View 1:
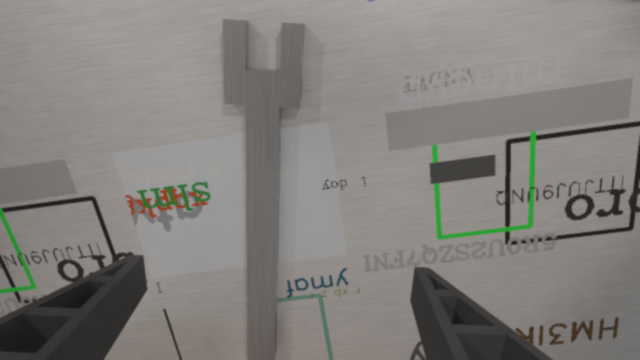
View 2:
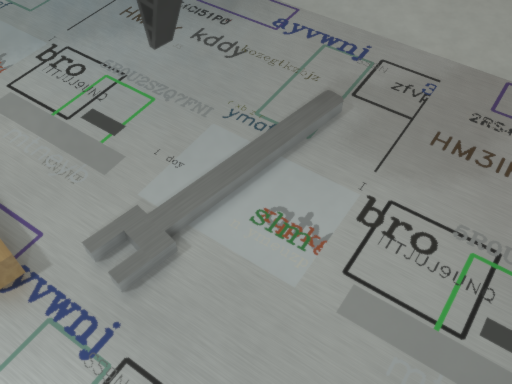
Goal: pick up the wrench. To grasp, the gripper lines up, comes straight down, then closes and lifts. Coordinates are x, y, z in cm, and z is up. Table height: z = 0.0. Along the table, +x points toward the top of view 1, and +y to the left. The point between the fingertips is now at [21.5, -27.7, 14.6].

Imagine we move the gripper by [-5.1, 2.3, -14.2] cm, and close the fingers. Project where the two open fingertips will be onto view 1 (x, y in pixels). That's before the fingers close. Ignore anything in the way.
[213, 218] and [325, 222]

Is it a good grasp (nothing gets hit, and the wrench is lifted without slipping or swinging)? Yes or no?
Yes

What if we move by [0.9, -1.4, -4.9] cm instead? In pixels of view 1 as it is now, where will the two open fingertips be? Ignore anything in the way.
[234, 179] and [425, 187]
